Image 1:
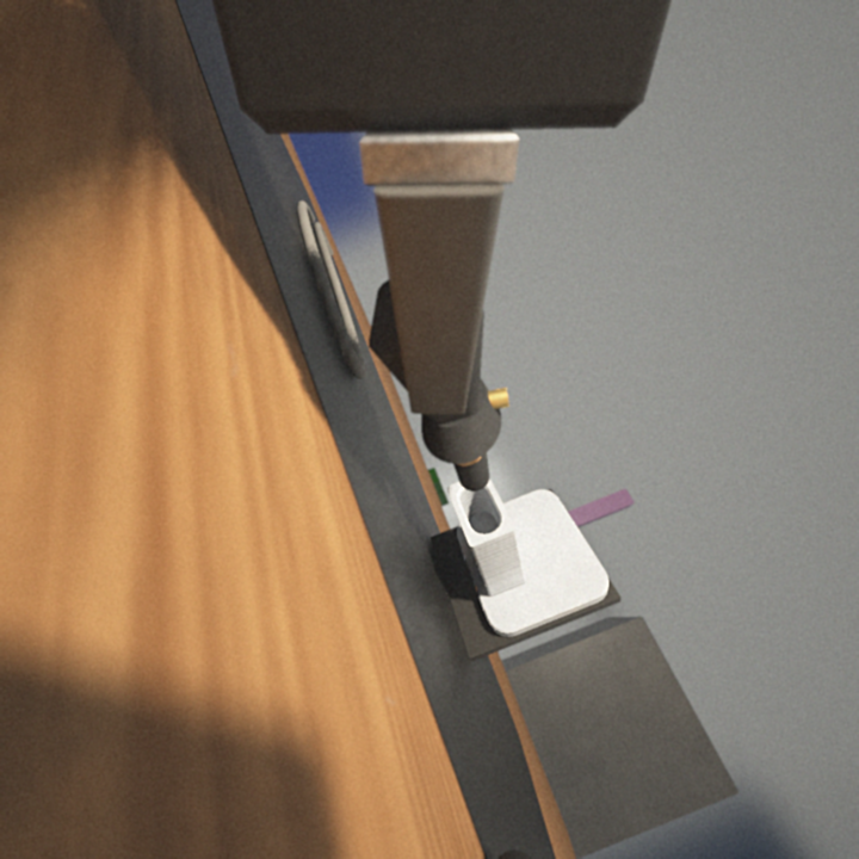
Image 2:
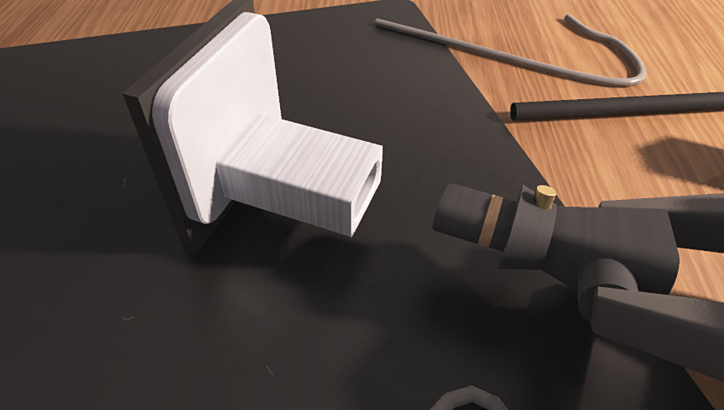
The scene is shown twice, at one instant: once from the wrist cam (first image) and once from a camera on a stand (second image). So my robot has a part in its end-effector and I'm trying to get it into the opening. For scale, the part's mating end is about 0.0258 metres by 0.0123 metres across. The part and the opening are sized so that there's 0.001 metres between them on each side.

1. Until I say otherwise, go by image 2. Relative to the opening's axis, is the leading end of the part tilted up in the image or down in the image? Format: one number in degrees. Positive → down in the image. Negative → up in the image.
0

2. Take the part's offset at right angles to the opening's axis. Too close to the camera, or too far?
Too close.

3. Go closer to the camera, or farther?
Farther.

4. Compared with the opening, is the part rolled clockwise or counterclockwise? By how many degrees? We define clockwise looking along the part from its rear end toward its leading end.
clockwise, 16°
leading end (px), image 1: [473, 466]
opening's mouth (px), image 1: [478, 506]
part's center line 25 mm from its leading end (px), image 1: [461, 424]
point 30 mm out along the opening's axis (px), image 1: [466, 467]
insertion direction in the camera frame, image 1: [0.26, 0.67, 0.70]
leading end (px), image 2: [440, 205]
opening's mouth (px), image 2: [367, 190]
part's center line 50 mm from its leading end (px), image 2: [575, 245]
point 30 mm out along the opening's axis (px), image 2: [439, 211]
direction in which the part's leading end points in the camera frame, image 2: [-0.93, -0.28, 0.25]
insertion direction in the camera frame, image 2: [-0.93, -0.27, 0.25]
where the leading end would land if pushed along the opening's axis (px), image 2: [367, 184]
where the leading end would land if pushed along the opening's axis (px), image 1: [485, 505]
